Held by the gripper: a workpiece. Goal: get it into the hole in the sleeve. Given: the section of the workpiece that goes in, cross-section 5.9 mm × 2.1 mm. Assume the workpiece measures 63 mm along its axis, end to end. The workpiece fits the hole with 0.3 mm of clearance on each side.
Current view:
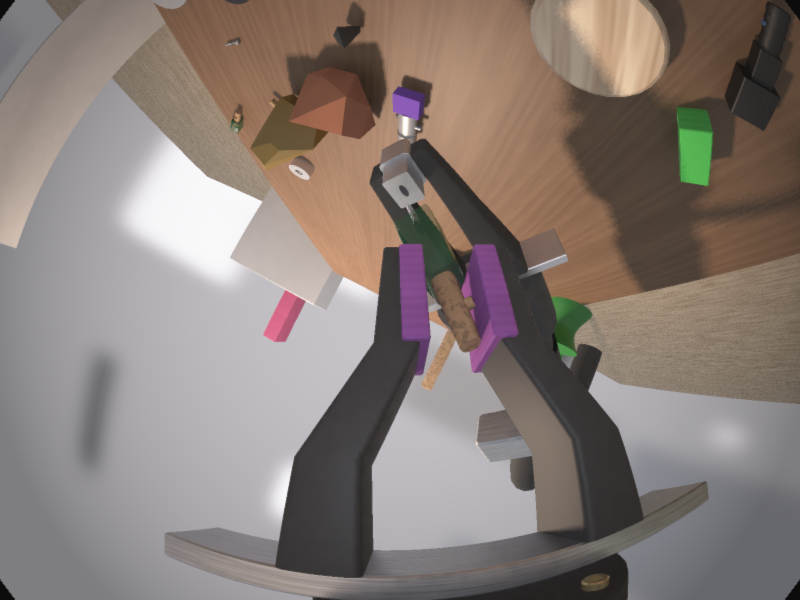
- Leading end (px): (410, 208)
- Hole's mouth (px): (404, 190)
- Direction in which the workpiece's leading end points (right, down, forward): [-0.23, -0.75, 0.62]
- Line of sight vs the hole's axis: 37 degrees
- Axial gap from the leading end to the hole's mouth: 8.4 mm
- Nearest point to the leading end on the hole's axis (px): (404, 203)
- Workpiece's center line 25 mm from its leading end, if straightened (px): (412, 256)
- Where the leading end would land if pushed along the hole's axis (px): (409, 195)
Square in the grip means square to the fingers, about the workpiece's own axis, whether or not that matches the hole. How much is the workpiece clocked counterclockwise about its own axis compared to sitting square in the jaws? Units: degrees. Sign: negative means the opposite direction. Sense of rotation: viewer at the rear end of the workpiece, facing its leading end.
+29
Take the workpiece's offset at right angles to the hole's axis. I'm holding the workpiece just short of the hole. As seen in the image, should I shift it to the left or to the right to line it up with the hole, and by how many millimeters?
To the left, 2.0 mm
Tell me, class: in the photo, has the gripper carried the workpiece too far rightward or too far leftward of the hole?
It has carried it too far rightward.
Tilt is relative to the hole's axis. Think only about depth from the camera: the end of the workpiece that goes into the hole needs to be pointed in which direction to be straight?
Toward the camera
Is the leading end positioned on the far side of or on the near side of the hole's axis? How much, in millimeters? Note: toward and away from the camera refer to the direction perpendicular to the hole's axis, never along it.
2.5 mm to the far side
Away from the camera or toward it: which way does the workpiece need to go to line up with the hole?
toward
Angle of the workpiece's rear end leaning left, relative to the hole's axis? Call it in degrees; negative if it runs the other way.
-13
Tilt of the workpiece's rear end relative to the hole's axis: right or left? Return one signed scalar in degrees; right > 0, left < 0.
+13
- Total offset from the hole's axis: 3.2 mm
